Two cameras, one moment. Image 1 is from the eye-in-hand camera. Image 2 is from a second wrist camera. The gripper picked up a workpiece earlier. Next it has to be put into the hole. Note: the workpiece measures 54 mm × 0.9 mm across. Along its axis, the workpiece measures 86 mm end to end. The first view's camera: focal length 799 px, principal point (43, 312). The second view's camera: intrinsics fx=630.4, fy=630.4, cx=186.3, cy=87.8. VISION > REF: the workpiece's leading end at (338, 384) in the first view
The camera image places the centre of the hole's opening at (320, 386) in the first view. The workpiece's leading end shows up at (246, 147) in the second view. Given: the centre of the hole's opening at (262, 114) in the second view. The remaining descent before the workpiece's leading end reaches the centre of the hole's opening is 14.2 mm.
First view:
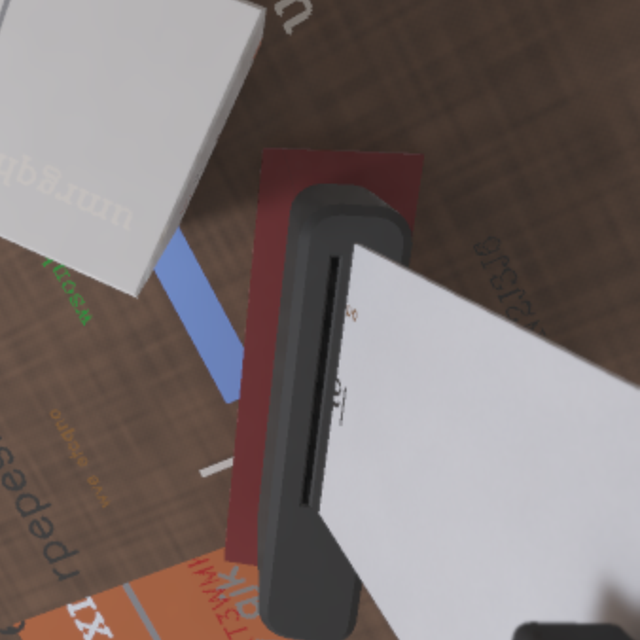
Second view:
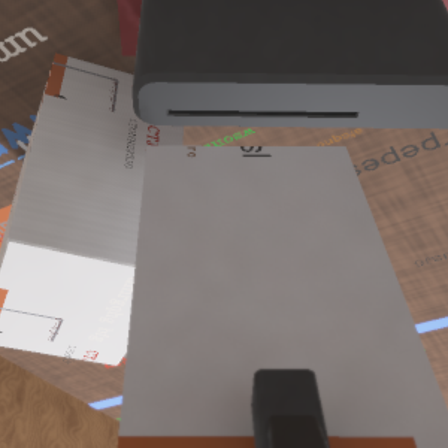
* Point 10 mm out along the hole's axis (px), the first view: (324, 403)
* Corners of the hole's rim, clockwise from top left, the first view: (331, 261), (339, 261), (309, 501), (302, 501)
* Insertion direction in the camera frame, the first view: [0.24, -0.25, 0.94]
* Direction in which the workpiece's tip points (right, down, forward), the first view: [0.01, -0.27, 0.96]
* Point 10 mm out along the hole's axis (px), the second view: (265, 139)
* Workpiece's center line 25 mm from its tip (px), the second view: (254, 207)
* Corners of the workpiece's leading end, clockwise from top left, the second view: (151, 145), (340, 146), (340, 148), (152, 148)
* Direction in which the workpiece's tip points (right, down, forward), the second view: [0.00, -0.49, 0.87]
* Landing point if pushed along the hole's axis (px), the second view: (243, 110)
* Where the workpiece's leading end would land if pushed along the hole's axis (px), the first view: (331, 361)
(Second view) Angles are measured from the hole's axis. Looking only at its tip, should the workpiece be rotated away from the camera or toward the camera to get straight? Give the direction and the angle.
Toward the camera, 14°
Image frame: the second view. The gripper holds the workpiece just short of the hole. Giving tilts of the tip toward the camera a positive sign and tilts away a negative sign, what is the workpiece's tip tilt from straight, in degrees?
-14°
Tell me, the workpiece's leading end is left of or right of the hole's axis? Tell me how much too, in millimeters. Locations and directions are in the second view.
5 mm left
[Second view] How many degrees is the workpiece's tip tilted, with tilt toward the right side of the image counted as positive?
-3°
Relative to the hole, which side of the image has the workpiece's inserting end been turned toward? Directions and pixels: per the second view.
Left
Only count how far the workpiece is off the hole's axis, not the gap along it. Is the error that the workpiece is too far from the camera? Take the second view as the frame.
No
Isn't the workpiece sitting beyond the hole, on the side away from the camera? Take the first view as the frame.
No
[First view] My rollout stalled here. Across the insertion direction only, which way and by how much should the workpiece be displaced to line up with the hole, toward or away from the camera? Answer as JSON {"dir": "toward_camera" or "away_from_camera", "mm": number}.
{"dir": "away_from_camera", "mm": 5}
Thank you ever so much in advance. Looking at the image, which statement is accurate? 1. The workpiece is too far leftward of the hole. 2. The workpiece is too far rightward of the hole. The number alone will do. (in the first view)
2
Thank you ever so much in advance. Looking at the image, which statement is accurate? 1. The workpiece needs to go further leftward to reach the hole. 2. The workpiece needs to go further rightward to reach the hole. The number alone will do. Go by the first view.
1
